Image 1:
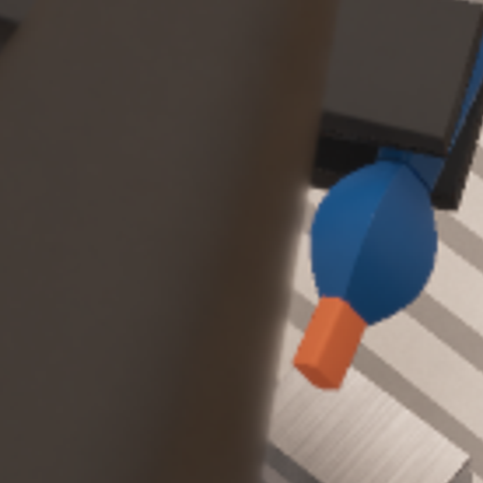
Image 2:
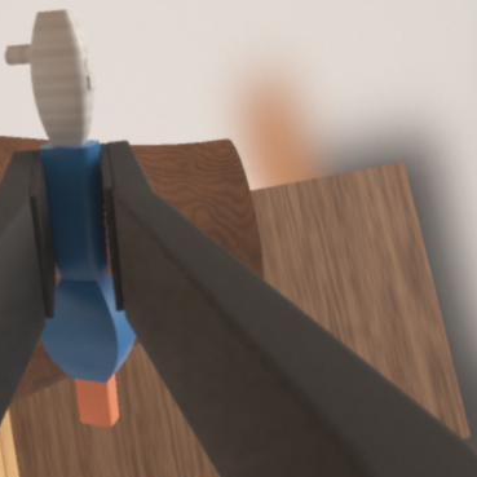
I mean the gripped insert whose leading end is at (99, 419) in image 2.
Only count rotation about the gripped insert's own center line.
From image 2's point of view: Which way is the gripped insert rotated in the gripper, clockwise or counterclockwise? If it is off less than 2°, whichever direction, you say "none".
Clockwise
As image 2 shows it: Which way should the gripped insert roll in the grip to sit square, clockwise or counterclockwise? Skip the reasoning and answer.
Counterclockwise
